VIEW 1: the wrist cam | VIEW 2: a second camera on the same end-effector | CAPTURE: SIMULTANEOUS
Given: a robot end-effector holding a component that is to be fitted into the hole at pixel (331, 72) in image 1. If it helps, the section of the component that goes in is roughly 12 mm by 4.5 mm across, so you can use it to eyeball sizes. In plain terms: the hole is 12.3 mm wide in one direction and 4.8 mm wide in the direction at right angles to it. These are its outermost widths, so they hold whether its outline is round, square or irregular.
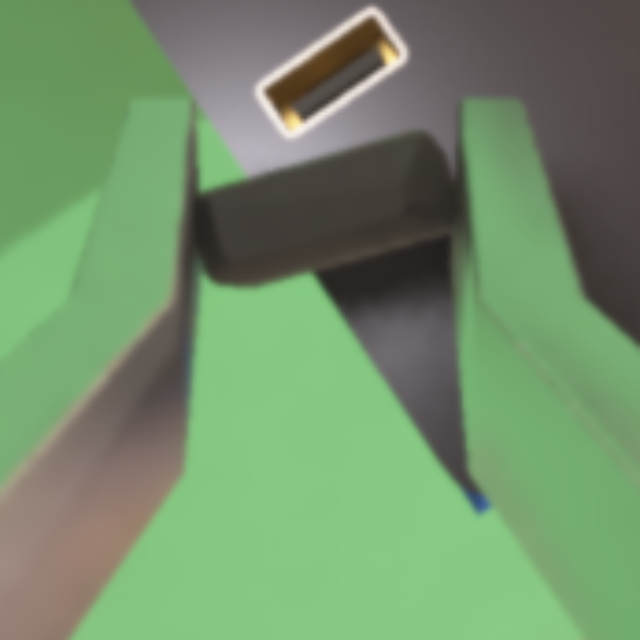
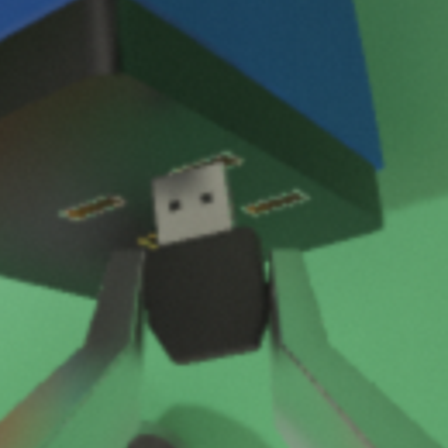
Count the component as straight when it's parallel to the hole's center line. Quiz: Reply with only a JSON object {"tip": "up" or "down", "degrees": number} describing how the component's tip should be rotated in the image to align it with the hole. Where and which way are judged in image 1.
{"tip": "down", "degrees": 2.0}
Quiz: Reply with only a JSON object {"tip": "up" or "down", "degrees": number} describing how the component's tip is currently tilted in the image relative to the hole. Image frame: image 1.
{"tip": "up", "degrees": 2.0}
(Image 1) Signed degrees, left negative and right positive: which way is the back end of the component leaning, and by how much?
-2.4°
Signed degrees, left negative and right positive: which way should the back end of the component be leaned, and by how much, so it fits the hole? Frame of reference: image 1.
+2.4°
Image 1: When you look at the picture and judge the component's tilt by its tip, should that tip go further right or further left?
The tip should go further left.
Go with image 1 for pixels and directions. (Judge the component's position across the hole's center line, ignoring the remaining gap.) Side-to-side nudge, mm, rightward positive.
-3.0 mm
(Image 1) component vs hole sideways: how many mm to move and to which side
3.0 mm, left
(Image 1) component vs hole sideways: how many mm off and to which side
3.0 mm, right
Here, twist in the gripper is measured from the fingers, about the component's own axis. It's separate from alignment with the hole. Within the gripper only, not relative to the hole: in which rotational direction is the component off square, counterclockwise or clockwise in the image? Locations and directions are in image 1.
Counterclockwise
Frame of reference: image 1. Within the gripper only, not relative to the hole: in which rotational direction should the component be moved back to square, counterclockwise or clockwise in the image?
Clockwise
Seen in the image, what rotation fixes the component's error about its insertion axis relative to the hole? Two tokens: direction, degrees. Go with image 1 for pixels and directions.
anticlockwise 18.9
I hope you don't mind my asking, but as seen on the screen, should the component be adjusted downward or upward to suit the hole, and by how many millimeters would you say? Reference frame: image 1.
Upward, 14.3 mm
